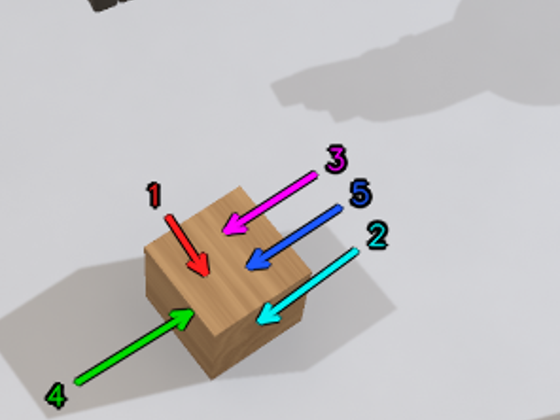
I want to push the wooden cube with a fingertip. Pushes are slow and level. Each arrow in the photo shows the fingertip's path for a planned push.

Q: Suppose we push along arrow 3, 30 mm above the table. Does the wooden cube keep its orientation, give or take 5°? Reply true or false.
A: false
